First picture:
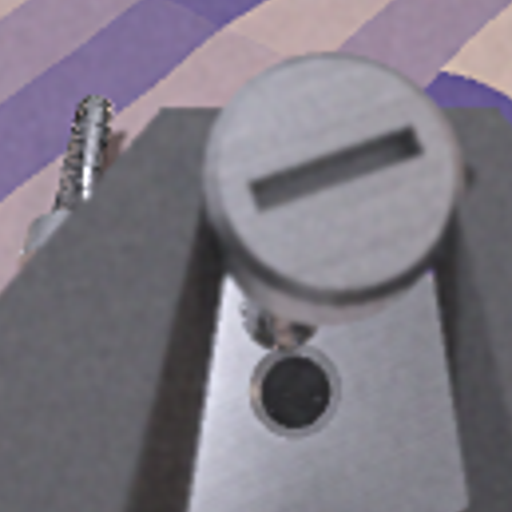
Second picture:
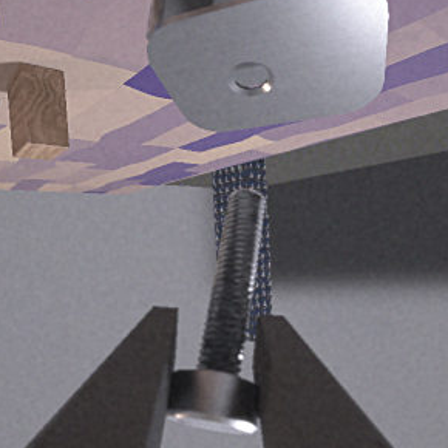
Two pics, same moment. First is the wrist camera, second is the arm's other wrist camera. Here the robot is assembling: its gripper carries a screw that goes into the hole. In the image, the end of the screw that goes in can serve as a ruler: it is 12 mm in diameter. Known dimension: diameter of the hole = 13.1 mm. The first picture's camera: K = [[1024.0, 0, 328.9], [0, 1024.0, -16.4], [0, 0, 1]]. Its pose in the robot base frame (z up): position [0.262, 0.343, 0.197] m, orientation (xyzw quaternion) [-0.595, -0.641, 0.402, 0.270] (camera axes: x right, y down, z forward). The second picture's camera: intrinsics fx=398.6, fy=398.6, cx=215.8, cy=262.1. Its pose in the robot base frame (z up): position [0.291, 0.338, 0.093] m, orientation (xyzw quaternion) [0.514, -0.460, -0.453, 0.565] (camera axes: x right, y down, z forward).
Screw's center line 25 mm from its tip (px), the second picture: [235, 268]
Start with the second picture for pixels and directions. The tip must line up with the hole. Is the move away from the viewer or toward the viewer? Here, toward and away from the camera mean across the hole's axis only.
Away
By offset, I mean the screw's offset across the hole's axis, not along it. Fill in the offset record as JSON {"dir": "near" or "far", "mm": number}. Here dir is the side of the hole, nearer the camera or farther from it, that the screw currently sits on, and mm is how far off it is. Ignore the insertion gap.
{"dir": "near", "mm": 3.7}
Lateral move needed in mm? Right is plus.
-1.1 mm
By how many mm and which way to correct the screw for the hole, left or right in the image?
1.1 mm left
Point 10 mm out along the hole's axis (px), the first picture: [293, 371]
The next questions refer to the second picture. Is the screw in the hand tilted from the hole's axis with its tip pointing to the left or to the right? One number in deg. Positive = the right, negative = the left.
6
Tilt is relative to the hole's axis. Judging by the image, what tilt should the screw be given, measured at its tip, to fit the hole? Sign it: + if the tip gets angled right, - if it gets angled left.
-6°
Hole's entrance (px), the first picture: [295, 389]
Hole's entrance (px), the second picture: [250, 79]
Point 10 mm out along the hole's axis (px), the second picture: [249, 103]
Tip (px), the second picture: [247, 199]
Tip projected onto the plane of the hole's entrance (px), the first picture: [290, 410]
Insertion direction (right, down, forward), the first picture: [0.00, 0.62, 0.78]
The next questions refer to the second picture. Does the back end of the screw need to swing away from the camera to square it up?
Yes
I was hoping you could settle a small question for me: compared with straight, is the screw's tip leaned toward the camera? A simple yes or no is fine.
No
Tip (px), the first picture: [280, 310]
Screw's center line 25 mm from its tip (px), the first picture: [295, 273]
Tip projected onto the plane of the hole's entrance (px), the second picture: [253, 72]
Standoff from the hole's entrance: 49.0 mm
